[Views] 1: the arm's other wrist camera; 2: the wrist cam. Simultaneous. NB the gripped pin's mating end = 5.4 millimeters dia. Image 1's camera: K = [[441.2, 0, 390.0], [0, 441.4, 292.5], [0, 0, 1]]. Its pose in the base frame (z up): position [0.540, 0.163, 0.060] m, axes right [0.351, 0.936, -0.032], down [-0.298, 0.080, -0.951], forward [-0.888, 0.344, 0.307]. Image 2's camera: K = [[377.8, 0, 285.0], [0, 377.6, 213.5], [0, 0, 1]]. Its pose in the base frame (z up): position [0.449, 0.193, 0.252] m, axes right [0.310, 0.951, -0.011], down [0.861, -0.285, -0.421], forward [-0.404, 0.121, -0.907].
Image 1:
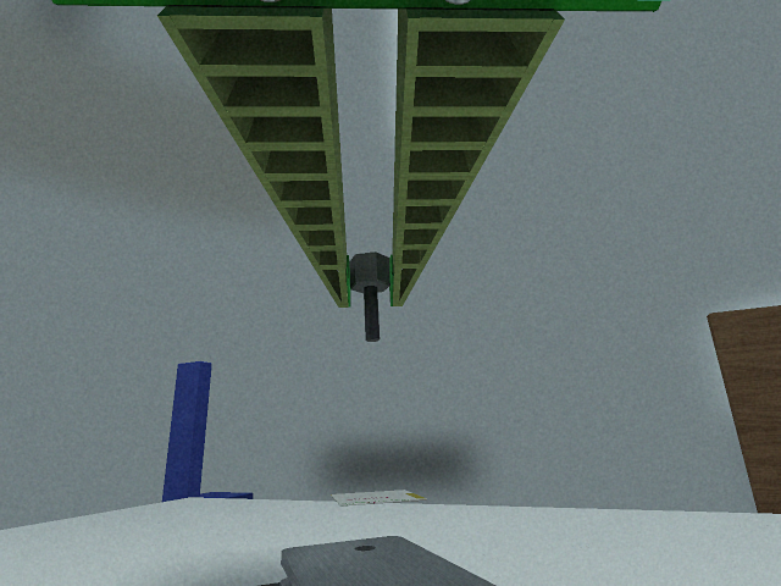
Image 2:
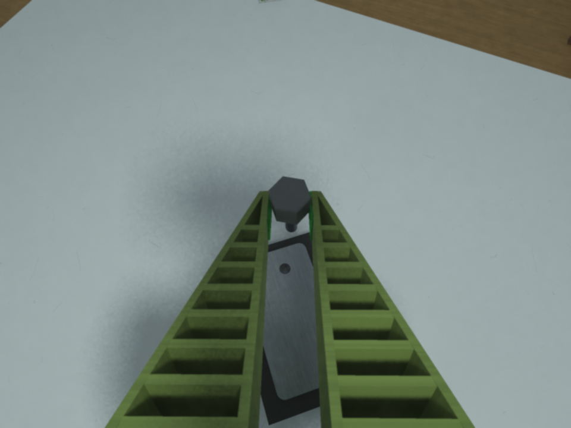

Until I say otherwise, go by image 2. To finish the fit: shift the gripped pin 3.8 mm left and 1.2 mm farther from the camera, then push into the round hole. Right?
Yes. It's already straight, so go ahead.
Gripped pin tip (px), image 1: (372, 340)
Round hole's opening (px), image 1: (365, 548)
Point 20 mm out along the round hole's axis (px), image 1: (364, 482)
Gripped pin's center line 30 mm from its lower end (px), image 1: (369, 265)
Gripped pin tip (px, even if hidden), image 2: (291, 227)
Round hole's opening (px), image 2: (284, 268)
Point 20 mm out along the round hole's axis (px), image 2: (284, 258)
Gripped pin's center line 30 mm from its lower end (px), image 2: (289, 196)
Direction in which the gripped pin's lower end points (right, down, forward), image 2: [0.03, 0.42, 0.91]
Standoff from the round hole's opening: 68.7 mm
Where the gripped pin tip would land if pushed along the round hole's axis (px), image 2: (291, 270)
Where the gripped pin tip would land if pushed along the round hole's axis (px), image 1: (376, 548)

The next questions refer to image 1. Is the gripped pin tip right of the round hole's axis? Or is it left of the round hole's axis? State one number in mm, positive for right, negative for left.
3.8

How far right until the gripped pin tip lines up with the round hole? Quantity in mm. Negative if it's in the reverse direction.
-3.8
